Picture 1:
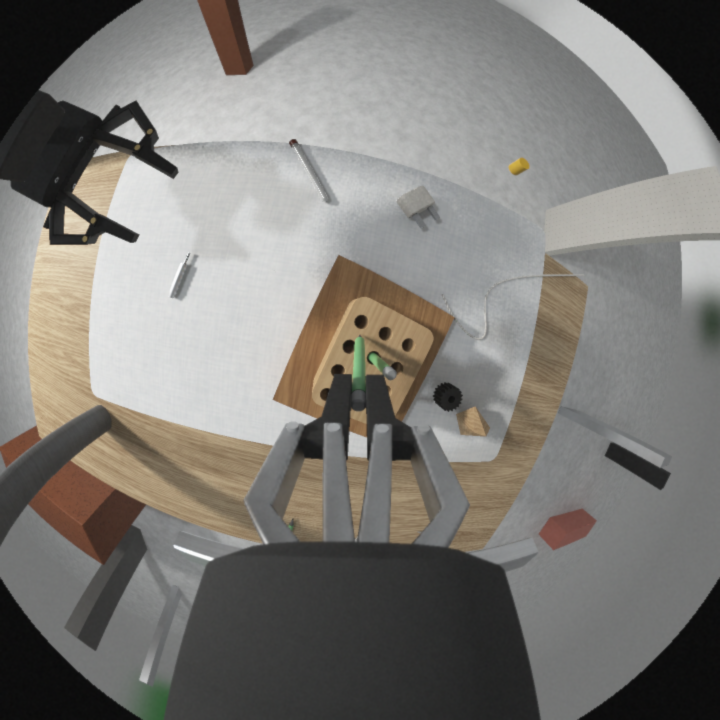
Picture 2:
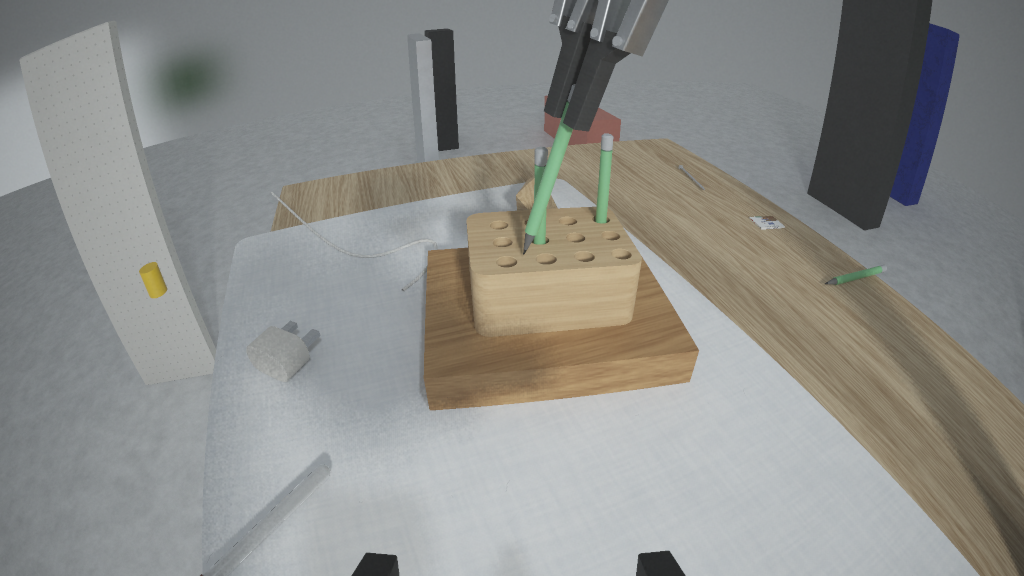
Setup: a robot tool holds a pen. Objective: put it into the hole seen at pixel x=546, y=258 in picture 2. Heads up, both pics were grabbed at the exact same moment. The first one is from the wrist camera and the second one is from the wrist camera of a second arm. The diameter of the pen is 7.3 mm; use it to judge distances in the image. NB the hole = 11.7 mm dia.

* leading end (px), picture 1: x=359, y=334
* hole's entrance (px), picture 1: x=349, y=346
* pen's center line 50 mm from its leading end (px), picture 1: x=359, y=361
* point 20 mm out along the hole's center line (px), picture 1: x=352, y=350
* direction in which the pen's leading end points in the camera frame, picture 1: [0.01, -0.42, 0.91]
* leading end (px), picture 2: x=523, y=254
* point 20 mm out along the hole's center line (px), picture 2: x=547, y=227
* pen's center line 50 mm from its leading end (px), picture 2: x=550, y=174
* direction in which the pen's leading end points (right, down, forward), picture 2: [-0.27, 0.80, 0.54]
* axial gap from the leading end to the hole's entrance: 0.002 m
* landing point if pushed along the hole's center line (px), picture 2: x=523, y=257
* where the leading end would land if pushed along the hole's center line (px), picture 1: x=359, y=334
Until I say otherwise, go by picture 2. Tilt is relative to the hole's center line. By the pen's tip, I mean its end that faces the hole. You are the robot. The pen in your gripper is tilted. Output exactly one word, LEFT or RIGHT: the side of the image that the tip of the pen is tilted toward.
LEFT
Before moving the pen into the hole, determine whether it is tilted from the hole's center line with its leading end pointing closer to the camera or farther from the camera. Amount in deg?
closer, 2°
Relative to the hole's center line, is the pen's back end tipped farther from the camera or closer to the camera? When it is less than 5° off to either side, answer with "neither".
neither
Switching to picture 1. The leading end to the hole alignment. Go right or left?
left
